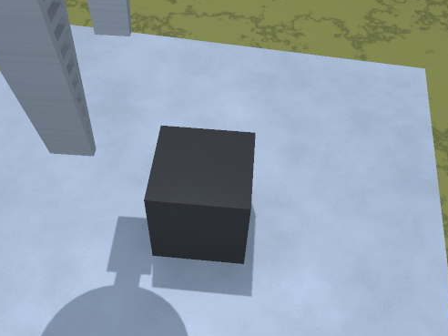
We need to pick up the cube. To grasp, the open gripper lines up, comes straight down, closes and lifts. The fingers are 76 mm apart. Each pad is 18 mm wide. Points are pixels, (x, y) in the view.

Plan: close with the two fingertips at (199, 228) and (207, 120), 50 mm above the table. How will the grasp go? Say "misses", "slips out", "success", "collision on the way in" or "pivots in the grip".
success
